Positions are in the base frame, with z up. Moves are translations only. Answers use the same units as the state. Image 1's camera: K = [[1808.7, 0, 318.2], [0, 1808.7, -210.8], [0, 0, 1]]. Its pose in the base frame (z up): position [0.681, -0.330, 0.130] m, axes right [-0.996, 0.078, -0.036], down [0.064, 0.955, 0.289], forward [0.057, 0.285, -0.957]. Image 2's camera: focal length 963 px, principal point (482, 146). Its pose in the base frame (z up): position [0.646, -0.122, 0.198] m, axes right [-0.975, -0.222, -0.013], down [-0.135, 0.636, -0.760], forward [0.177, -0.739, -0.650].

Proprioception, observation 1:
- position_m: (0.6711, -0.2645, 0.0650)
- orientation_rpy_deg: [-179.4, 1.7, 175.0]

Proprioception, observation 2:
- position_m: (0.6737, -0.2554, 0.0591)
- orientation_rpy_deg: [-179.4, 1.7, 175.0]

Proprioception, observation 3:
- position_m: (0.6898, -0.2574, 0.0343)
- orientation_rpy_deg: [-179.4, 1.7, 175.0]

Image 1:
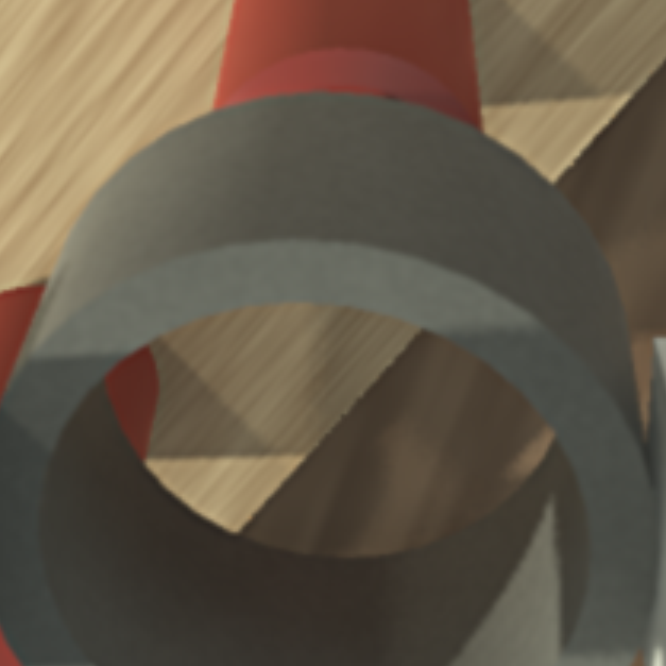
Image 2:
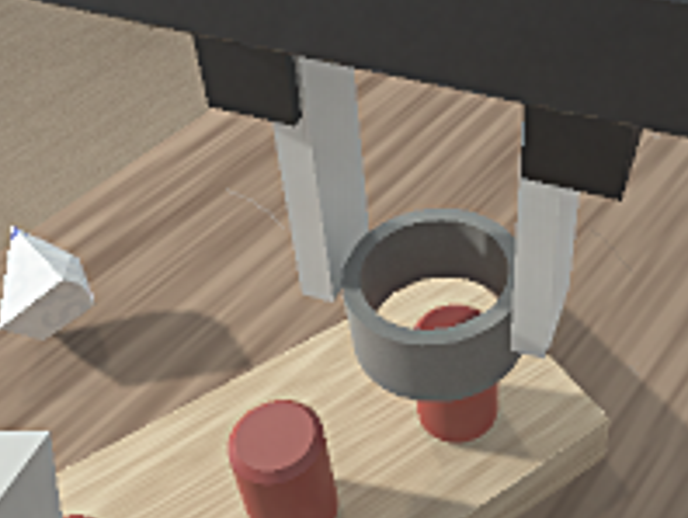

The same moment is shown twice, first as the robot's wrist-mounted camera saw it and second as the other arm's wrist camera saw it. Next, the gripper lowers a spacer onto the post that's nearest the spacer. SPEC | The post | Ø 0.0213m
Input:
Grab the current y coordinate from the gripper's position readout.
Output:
-0.2574
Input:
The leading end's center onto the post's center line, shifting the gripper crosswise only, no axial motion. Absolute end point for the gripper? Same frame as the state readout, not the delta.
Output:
(0.6888, -0.2646, 0.0343)
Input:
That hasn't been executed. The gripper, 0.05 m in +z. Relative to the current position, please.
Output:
(0.0000, 0.0000, 0.0500)
